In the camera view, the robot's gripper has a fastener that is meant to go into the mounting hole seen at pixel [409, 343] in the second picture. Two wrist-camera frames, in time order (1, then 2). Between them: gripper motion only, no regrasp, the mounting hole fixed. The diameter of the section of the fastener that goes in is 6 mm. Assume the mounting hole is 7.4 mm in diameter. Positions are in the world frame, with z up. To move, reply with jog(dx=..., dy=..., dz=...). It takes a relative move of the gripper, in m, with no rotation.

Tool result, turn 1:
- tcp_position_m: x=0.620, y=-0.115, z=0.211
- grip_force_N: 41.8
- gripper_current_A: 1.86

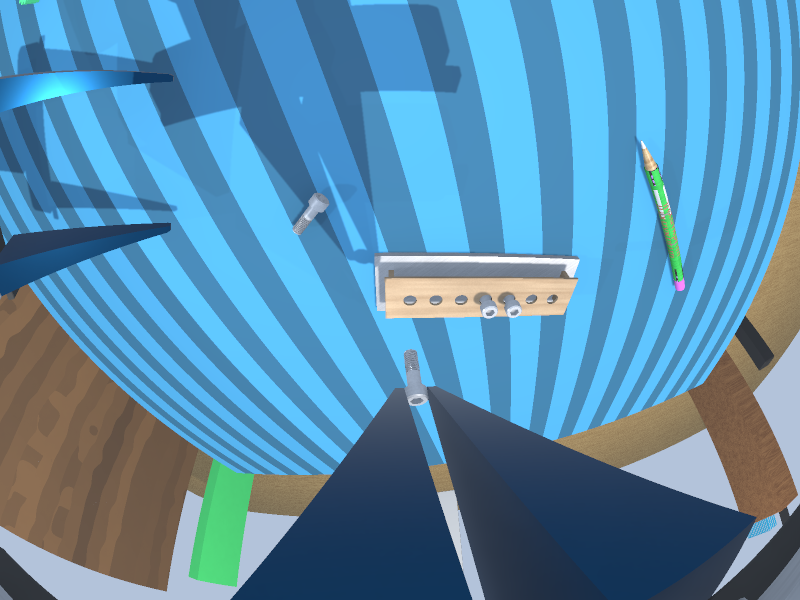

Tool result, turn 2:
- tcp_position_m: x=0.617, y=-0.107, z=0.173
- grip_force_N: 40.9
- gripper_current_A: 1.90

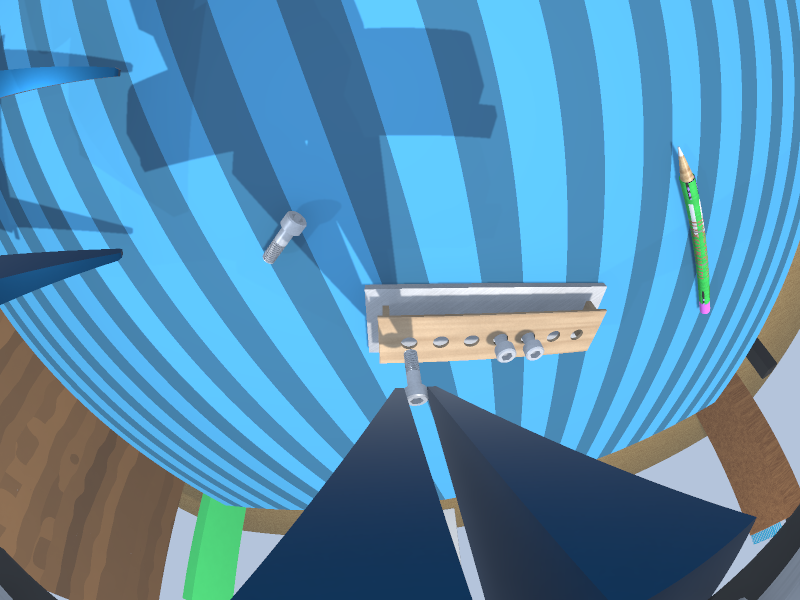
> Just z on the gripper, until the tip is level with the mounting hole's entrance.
jog(dx=0.000, dy=0.000, dz=-0.007)
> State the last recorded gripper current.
1.90 A
